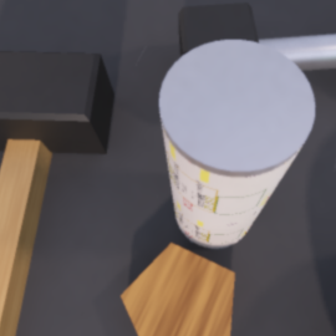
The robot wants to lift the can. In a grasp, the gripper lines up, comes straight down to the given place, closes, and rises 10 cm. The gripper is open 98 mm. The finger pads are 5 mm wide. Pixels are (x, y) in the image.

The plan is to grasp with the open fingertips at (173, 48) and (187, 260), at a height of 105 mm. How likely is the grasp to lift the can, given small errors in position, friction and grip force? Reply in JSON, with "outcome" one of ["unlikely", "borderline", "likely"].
{"outcome": "unlikely"}
